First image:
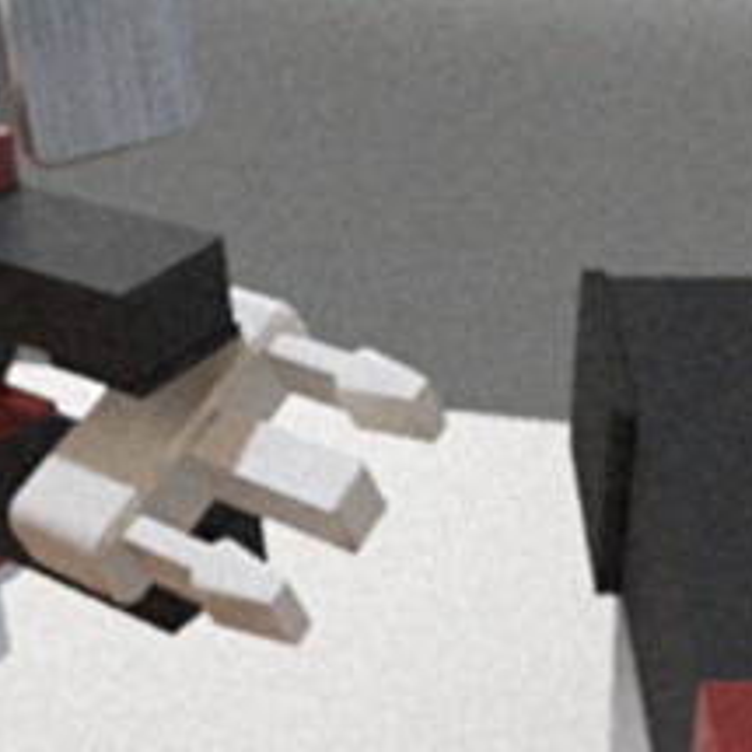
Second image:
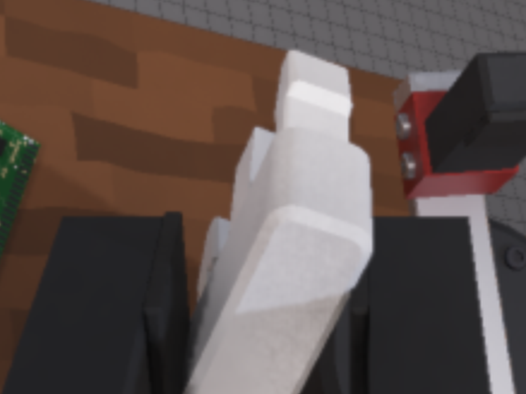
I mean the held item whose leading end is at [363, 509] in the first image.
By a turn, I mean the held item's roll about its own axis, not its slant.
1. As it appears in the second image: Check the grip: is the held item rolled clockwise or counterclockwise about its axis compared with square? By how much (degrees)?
23° clockwise
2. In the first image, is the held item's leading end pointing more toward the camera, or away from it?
Toward
